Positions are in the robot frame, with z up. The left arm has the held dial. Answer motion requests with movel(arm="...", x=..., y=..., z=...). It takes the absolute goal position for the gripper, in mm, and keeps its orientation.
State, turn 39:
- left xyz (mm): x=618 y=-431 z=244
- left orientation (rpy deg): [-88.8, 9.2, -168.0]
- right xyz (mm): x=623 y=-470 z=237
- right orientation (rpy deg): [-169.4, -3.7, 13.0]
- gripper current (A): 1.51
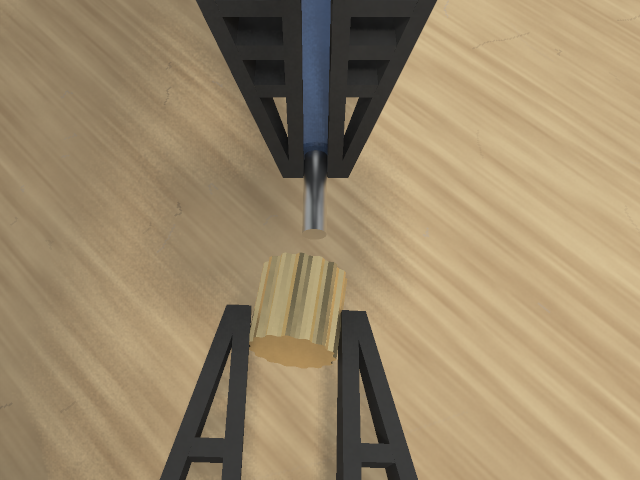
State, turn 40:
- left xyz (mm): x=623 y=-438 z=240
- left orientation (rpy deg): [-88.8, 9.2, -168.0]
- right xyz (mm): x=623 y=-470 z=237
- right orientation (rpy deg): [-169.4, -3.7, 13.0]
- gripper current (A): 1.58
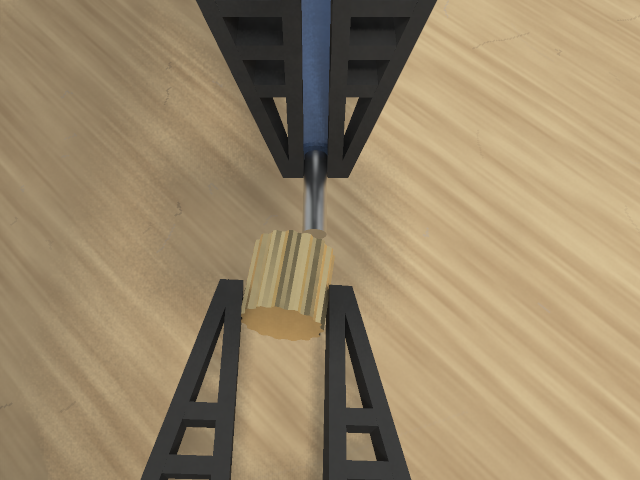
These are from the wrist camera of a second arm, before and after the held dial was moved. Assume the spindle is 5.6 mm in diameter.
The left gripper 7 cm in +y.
movel(arm="left", x=623, y=-368, z=240)

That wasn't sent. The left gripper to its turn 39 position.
movel(arm="left", x=618, y=-431, z=244)
